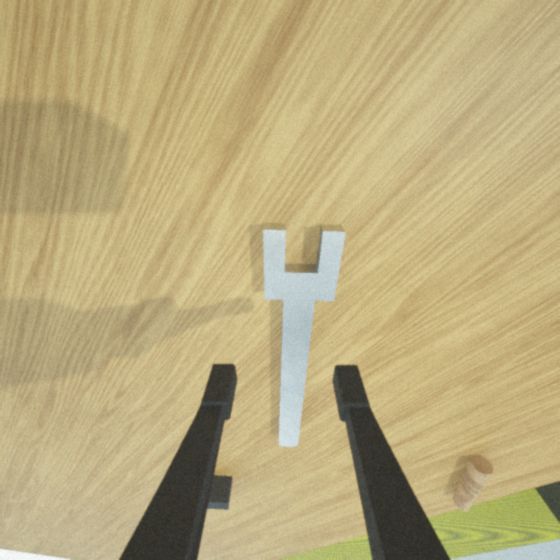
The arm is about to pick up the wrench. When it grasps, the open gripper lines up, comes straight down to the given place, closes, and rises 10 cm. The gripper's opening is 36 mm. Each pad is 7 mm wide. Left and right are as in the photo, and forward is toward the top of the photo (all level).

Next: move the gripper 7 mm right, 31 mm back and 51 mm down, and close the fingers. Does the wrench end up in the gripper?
Yes.

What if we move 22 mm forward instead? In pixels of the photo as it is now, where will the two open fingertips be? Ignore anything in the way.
[230, 328] and [341, 328]

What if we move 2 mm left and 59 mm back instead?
[244, 446] and [315, 447]

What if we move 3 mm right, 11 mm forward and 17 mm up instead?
[232, 396] and [356, 397]
